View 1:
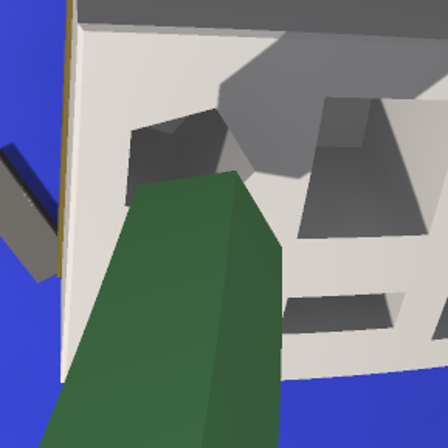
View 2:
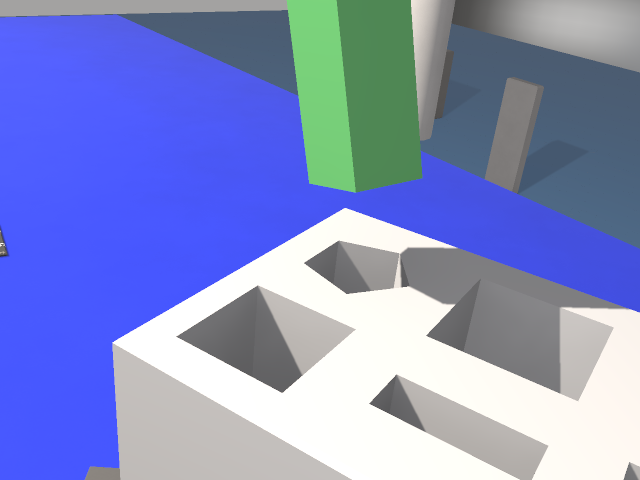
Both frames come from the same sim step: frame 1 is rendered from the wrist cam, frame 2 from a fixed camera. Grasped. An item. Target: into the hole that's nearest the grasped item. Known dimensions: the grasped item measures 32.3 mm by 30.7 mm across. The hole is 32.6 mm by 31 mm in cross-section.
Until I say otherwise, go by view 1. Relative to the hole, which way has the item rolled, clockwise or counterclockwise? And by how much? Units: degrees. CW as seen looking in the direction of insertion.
1 degree counterclockwise
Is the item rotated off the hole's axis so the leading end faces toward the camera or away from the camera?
away
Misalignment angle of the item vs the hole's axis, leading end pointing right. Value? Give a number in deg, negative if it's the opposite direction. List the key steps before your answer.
Leading end at [199, 237]
50 mm back along its center line: [165, 413]
If it were straight, that would be at [249, 420]
The difference has a component of 79.2 px left
At about 6.83 px/mm, that's 79.2 / 6.83 = 11.6 mm
Its tail end leans asin(11.6 / 50) = 13° that way, so its leading end points right
So: 13
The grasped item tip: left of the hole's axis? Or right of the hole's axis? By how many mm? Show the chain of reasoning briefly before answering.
Leading end at [199, 237], hole at [185, 170]
Gap along the axis ≈ 29.2 mm
Pushed straight in, it lands at [180, 169]
Its miss has a component of 5.4 px left
Scale that way ≈ 4.21 px/mm
Offset = 5.4 / 4.21 = 1.3 mm
So: 1.3 mm left
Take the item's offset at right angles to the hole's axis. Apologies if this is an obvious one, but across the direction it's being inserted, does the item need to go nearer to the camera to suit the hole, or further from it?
further
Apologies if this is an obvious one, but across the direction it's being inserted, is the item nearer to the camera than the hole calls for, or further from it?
nearer
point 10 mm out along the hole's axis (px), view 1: [192, 191]
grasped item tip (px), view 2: [368, 176]
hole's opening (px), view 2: [359, 266]
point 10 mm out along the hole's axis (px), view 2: [363, 237]
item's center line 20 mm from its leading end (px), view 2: [361, 105]
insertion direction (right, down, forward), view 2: [-0.09, 0.88, 0.46]
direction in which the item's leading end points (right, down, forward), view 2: [0.11, 0.94, 0.32]
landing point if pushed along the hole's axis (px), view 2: [355, 264]
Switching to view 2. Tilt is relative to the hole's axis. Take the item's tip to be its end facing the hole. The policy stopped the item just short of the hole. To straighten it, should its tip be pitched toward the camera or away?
Its tip should be pitched away from the camera.
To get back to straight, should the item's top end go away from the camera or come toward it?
Toward
